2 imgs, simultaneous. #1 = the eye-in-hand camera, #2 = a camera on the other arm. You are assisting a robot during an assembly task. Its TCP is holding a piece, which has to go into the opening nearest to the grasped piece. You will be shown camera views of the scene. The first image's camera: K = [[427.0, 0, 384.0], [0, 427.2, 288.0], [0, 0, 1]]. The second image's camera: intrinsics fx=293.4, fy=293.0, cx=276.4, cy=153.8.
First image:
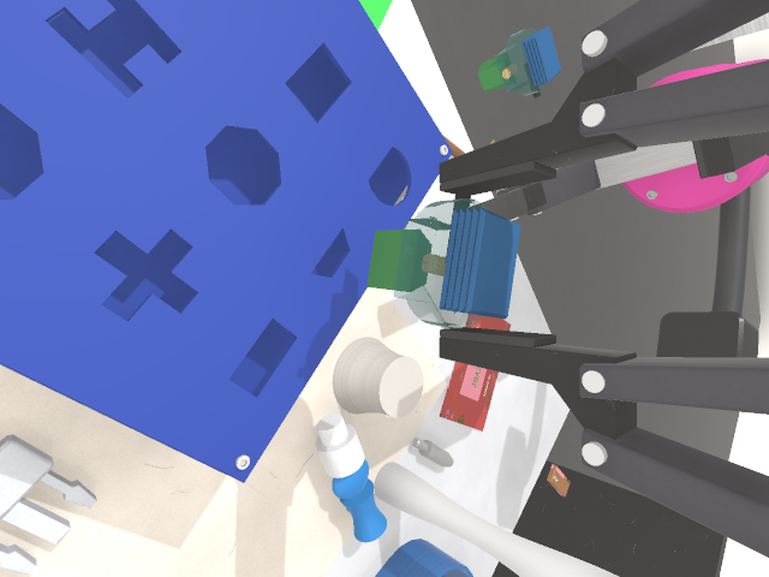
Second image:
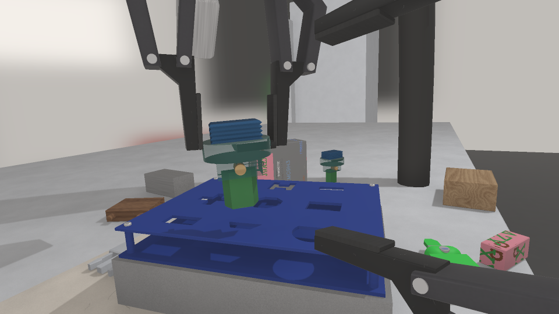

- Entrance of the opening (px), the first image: (334, 257)
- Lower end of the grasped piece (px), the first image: (377, 260)
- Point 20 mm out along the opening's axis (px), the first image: (367, 256)
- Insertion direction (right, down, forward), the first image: [-0.66, -0.04, 0.75]
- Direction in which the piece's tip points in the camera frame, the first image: [-0.67, -0.08, 0.74]
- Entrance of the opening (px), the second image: (242, 225)
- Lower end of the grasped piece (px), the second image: (242, 205)
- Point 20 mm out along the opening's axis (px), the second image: (240, 195)
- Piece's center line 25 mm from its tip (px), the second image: (238, 165)
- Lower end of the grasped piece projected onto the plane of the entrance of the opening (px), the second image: (244, 230)
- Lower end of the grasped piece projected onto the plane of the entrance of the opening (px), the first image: (351, 260)
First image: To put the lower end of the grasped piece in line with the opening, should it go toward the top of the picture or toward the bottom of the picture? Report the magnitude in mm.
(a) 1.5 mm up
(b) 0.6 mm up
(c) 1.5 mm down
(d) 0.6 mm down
a
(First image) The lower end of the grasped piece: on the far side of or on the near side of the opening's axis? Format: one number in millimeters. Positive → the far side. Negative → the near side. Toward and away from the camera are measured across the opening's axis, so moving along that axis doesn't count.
+8.0
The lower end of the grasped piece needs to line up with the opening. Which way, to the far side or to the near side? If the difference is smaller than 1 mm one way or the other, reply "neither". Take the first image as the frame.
Near side
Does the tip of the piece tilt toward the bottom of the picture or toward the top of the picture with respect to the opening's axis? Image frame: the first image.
Up
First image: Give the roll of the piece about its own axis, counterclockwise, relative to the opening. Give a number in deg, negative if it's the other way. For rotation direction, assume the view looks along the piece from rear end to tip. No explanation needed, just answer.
+30
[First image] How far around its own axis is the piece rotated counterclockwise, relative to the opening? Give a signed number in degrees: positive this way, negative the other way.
+30
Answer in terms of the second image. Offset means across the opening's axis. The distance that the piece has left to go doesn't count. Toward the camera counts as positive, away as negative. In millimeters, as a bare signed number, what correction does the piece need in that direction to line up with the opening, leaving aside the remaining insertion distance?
-8.1
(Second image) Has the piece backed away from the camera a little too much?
No
